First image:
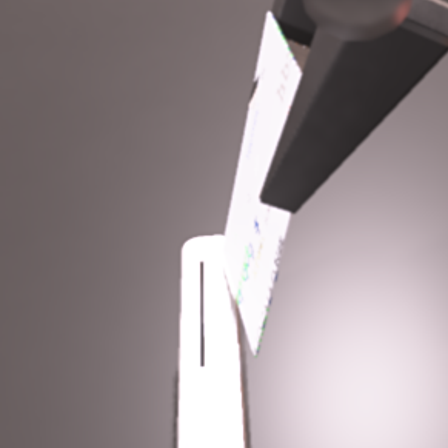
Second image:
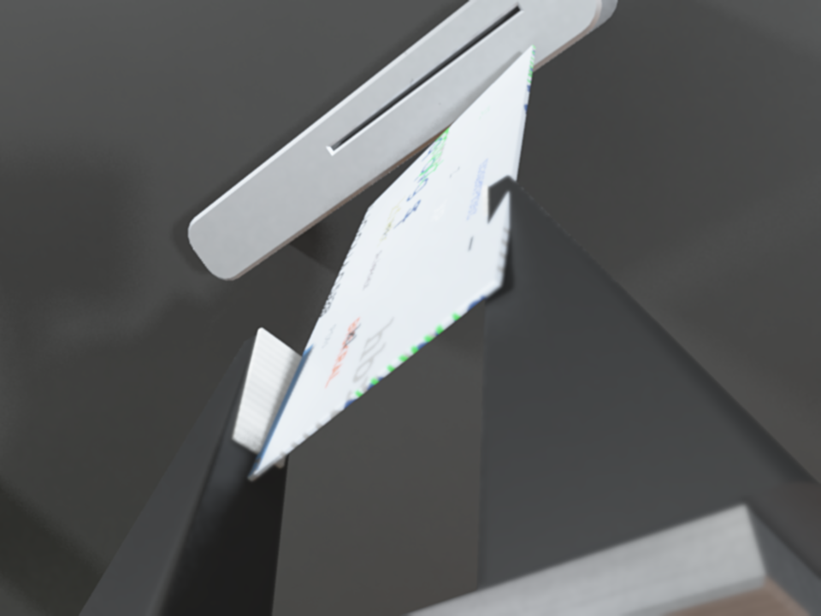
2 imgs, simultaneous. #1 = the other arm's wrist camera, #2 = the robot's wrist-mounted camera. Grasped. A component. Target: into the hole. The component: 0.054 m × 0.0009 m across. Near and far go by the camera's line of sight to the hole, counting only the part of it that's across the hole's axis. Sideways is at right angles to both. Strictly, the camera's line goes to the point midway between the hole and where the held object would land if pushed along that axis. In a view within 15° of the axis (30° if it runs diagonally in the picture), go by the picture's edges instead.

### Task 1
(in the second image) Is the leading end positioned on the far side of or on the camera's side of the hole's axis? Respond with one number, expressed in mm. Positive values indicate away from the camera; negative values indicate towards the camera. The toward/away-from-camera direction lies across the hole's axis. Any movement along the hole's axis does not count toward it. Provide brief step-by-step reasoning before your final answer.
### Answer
The second image: leading end at (445, 134), hole at (417, 84)
The first image: leading end at (238, 300), hole at (202, 310)
Let g be the gap along the axis, d the offset away from the second image's camera, and s the offset downward in the second image
s ≈ 12.4 mm
In the second image it looks -1.5 mm out along the axis: 0.34 g + 0.93 d - 0.09 s = -1.5
In the first image it looks 1.2 mm out along the axis: 0.77 g - 0.63 d - 0.13 s = 1.2
Solving: g = 2.6 mm, d = -1.3 mm
Answer: -1.3
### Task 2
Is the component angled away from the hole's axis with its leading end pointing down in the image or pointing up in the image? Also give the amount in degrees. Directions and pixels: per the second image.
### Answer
15° up
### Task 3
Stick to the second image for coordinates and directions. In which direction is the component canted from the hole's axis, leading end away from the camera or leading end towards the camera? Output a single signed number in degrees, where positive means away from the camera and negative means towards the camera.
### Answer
1
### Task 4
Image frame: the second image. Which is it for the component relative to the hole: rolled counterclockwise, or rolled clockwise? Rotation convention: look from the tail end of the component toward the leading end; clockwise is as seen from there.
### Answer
counterclockwise
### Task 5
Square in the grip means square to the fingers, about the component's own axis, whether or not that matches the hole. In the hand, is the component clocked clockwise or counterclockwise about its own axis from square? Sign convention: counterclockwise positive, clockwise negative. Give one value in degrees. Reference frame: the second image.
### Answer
10
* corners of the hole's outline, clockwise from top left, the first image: (199, 262), (203, 262), (204, 364), (200, 364)
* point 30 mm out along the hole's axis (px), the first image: (190, 236)
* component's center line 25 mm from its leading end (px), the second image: (427, 186)
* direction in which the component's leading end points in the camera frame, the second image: [0.18, -0.59, 0.79]
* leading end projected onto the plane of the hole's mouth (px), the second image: (448, 131)
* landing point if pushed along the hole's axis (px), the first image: (239, 307)
